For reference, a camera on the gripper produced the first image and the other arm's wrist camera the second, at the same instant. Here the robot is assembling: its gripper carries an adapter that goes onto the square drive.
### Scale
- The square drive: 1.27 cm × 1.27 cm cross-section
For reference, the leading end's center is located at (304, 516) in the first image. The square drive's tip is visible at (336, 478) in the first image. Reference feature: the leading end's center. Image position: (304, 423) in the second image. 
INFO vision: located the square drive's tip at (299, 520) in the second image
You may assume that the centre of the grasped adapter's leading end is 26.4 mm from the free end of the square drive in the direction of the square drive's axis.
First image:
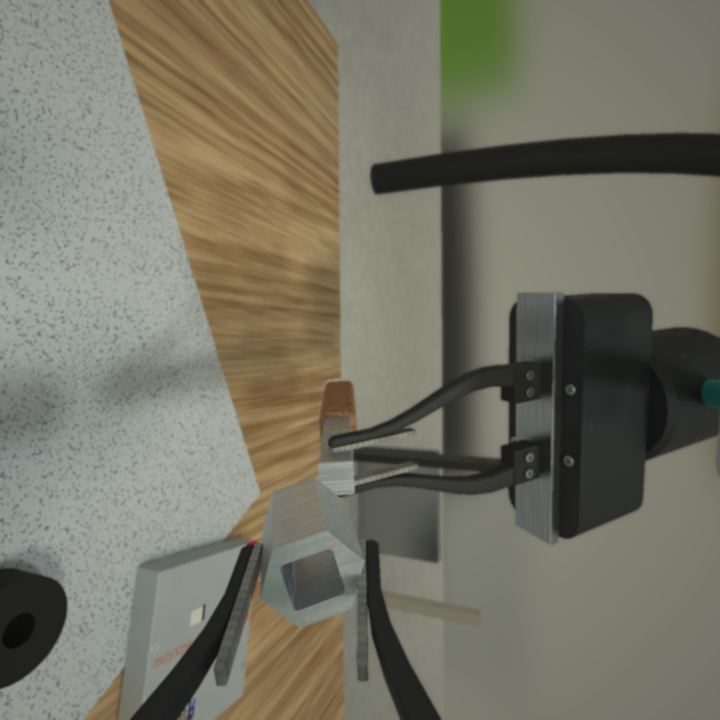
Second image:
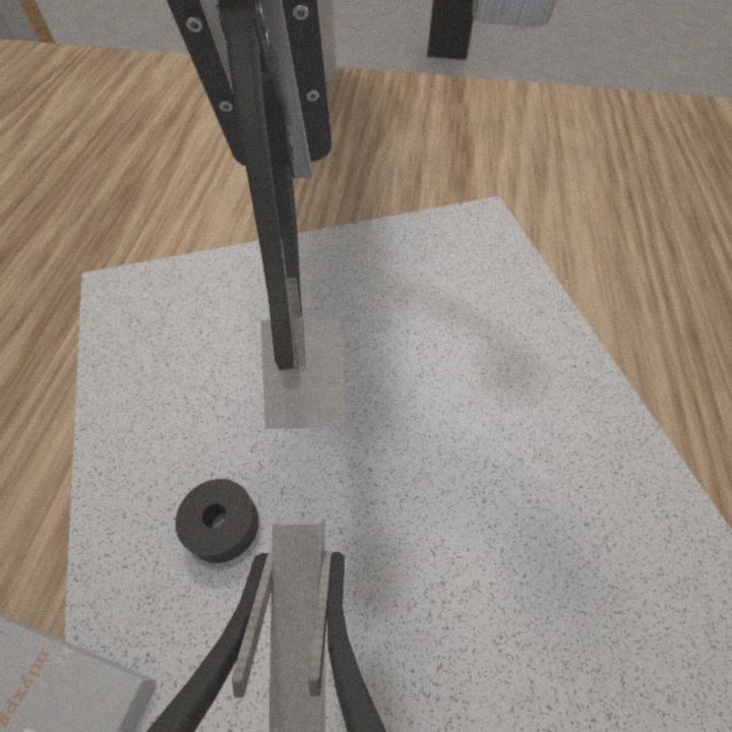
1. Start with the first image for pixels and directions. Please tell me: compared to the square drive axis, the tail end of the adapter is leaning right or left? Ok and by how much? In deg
8.8° right
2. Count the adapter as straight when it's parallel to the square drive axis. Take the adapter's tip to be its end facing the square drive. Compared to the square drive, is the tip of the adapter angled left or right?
Left.
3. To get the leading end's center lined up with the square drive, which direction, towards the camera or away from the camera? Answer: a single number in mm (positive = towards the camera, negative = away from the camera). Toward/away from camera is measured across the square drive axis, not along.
+1.7
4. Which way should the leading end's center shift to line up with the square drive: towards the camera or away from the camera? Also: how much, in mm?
1.7 mm towards
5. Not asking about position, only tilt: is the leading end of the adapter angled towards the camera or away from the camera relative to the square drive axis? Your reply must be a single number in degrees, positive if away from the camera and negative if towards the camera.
-0.4
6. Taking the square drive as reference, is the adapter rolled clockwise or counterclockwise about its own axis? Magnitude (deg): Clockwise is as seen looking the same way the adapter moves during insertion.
12.7° counterclockwise
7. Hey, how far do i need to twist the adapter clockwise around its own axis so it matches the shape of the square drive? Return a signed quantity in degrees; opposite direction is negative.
+12.7
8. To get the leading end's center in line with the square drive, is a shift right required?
yes
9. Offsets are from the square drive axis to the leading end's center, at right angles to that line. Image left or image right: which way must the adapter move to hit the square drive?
Image right
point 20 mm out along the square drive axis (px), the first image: (335, 504)
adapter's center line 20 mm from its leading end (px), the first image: (309, 555)
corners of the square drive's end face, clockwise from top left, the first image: (317, 462), (353, 460), (354, 494), (319, 496)
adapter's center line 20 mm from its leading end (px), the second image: (301, 357)
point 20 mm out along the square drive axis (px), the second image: (300, 445)
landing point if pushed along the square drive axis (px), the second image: (303, 515)
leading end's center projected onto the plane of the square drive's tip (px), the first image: (310, 480)
